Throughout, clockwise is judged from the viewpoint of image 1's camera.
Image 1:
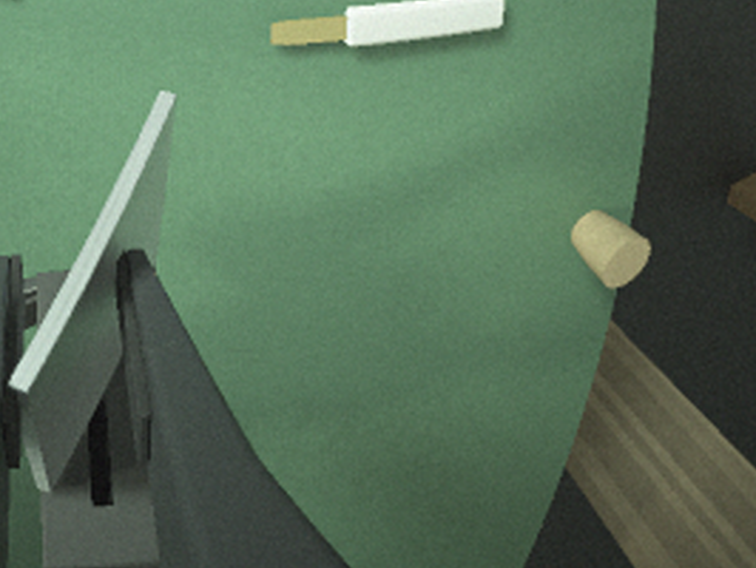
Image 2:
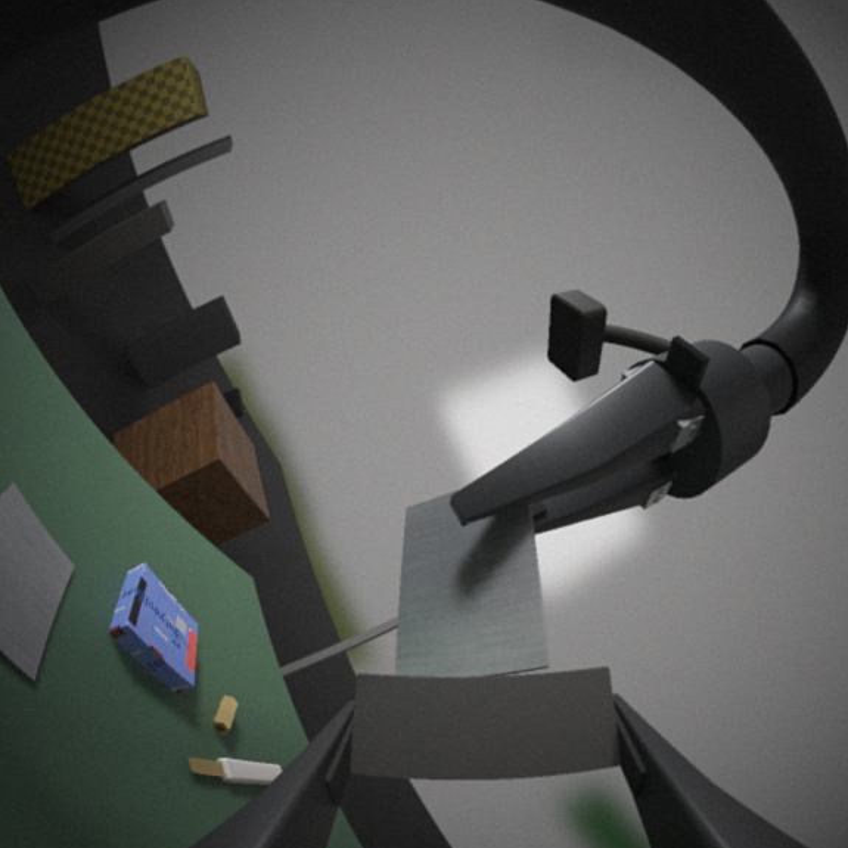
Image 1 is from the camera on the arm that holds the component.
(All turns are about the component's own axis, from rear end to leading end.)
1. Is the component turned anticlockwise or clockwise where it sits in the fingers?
Clockwise

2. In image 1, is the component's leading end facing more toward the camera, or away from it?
Away

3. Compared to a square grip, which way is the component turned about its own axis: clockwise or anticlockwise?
Clockwise
